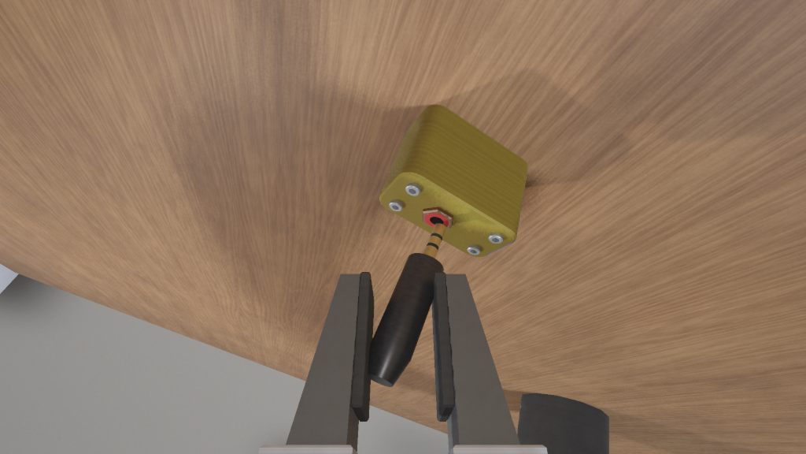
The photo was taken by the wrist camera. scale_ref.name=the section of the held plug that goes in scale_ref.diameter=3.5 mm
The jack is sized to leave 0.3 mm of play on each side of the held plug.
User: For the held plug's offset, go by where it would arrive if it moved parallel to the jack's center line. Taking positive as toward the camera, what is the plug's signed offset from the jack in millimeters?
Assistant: -1 mm
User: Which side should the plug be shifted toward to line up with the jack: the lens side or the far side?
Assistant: the lens side
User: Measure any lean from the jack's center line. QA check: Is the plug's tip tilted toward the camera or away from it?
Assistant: The tip is tilted 2° away from the camera.
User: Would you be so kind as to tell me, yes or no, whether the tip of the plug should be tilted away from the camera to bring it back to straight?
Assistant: No
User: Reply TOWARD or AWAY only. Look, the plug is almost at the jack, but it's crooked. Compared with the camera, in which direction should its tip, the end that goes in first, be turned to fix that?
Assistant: TOWARD
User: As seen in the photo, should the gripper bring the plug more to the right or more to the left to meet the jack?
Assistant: It should bring it more to the left.
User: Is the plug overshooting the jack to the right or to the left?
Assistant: right
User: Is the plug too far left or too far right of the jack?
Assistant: right
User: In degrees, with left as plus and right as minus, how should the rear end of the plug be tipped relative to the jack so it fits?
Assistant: -4°
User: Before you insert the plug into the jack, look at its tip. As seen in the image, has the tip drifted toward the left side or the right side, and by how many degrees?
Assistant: The right side, 4 degrees
